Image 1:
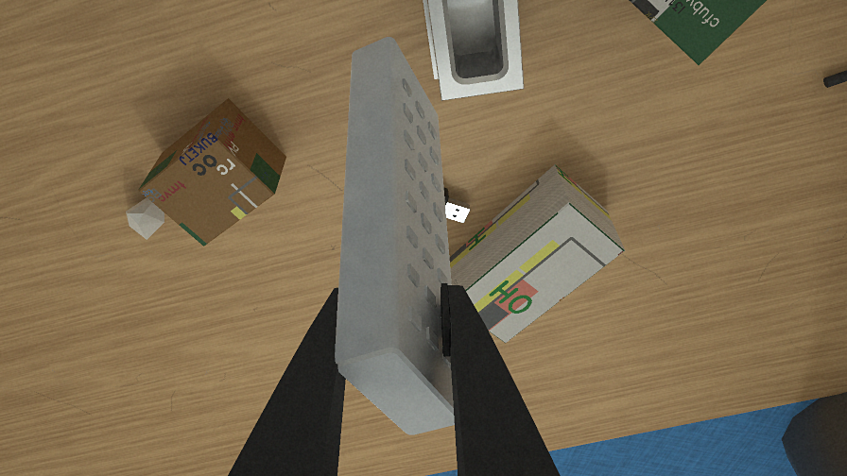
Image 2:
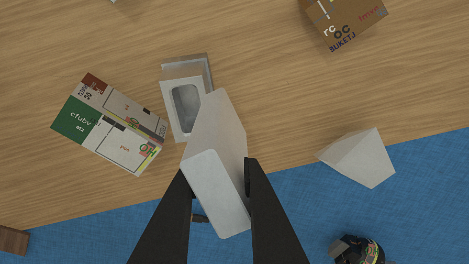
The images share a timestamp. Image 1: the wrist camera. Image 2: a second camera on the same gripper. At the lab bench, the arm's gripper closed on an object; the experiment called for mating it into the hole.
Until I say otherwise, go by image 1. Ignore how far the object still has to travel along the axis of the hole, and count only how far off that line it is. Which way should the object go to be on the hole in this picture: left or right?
right
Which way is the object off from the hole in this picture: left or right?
left
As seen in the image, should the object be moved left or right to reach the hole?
Right
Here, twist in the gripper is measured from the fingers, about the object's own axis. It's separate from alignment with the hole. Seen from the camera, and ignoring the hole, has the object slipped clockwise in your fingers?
No
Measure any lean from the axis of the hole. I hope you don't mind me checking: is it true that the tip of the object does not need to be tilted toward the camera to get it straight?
Yes
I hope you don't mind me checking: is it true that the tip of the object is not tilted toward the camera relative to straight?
No
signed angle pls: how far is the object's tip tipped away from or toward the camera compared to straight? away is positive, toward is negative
-14°
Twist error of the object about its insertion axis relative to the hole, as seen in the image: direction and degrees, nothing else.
counterclockwise 17°
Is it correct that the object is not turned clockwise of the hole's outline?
Yes
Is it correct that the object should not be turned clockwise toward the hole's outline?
No
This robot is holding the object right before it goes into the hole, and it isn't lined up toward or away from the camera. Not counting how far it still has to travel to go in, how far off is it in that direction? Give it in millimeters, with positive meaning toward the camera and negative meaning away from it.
-8.3 mm
